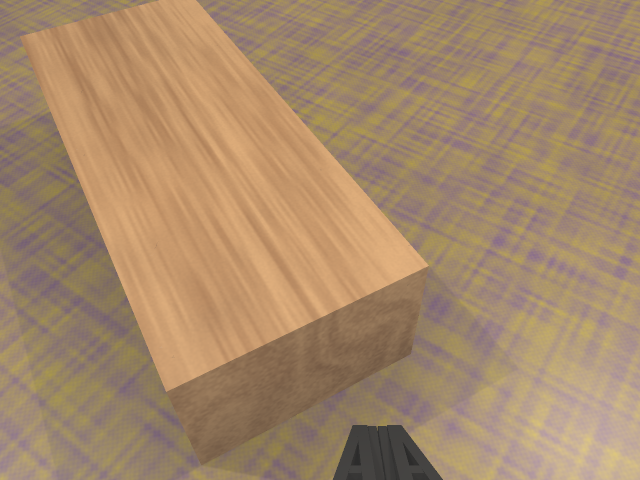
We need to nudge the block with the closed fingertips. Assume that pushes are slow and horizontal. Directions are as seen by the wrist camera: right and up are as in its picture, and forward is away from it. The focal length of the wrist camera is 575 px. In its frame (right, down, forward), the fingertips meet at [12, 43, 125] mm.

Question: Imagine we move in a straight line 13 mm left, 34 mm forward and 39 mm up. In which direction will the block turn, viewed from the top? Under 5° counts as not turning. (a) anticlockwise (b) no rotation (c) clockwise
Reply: a

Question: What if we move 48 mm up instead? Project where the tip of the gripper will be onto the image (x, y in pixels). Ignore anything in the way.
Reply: [375, 213]
